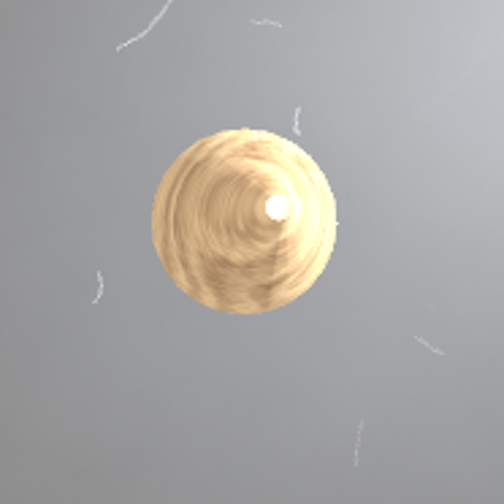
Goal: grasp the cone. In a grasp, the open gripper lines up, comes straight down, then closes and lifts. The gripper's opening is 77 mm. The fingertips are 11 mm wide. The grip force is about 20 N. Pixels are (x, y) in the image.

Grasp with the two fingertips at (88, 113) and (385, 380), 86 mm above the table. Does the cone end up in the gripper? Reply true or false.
false
